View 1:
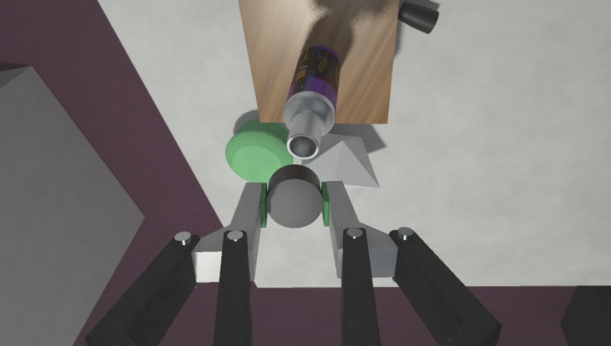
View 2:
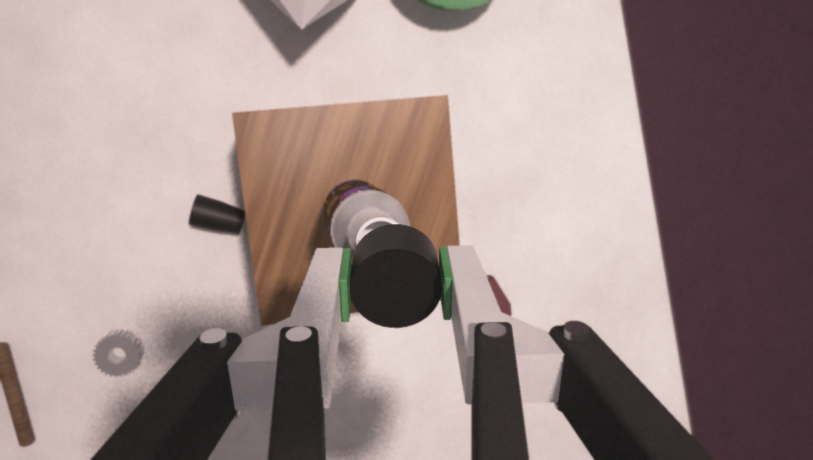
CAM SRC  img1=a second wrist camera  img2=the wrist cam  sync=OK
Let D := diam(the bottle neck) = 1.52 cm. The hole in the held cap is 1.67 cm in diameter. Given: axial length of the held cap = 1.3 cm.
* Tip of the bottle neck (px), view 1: x=302, y=147
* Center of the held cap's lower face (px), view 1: x=294, y=187
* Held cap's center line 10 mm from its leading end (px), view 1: x=294, y=200
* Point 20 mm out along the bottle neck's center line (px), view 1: x=296, y=177
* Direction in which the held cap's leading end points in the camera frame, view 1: [-0.03, -0.44, 0.90]
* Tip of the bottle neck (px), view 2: x=380, y=242
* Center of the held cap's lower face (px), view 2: x=395, y=262
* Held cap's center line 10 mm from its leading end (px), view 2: x=395, y=282
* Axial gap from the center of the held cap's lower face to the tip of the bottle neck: 26.8 mm
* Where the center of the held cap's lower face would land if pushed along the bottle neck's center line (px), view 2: x=380, y=244
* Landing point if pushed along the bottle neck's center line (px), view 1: x=302, y=146
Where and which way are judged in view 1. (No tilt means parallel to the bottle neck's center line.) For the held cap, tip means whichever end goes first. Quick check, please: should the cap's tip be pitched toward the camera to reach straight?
Yes
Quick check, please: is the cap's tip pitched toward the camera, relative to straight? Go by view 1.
No
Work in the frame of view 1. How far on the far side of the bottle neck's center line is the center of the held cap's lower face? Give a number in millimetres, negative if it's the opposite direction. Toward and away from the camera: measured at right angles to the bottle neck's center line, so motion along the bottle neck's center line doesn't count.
-0.6
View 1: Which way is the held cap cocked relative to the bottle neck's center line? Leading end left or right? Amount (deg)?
Left, 6°
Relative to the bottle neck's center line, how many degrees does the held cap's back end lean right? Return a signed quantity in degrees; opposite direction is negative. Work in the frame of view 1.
6
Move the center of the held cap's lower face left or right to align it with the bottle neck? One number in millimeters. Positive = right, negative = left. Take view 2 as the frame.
0.0
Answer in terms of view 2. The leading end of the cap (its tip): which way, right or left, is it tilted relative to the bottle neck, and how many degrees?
Right, 8°
